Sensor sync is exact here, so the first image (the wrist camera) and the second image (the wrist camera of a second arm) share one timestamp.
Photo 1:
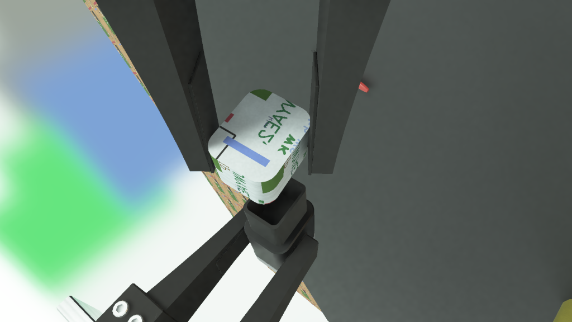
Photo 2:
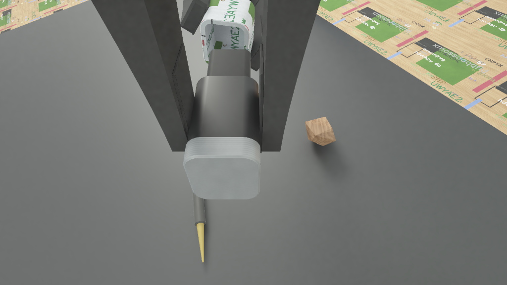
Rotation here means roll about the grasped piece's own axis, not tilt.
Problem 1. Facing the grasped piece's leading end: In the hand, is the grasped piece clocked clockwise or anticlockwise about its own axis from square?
Anticlockwise
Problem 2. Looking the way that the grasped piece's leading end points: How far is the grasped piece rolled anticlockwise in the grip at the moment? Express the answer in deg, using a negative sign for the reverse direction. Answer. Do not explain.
-31
